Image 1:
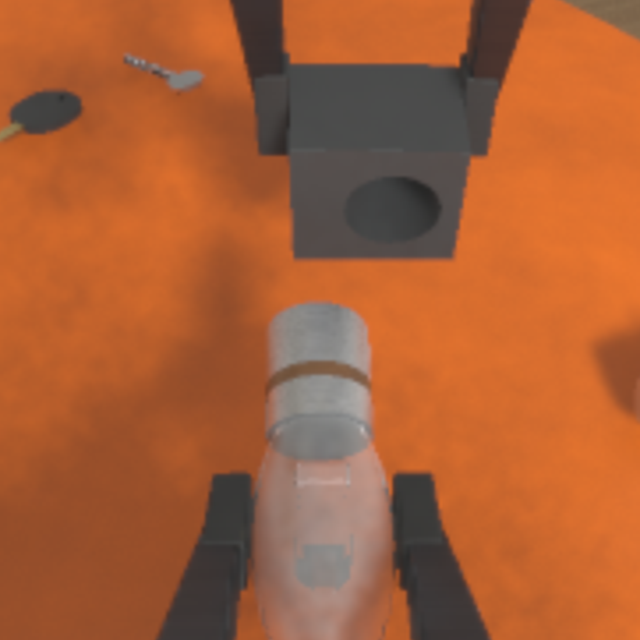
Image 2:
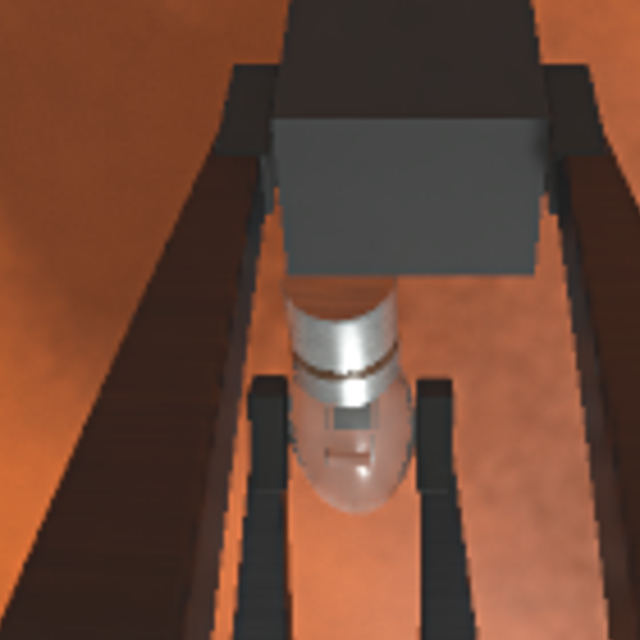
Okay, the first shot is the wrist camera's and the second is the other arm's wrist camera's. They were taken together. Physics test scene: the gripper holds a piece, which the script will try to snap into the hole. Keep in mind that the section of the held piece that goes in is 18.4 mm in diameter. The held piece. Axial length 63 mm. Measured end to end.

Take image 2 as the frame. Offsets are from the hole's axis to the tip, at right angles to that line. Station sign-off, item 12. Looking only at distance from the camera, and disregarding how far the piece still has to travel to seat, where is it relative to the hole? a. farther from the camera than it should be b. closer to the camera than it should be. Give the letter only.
a
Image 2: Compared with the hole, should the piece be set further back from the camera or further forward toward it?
Further forward
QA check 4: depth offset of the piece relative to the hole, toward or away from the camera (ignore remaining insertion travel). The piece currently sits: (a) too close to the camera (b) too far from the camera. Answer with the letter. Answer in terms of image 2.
b
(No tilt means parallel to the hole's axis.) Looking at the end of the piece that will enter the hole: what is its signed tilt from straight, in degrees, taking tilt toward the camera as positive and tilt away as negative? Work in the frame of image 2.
3°
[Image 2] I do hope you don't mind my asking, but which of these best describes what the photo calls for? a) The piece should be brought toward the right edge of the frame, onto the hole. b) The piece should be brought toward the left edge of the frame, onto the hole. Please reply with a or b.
a
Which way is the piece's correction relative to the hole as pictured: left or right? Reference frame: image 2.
Right
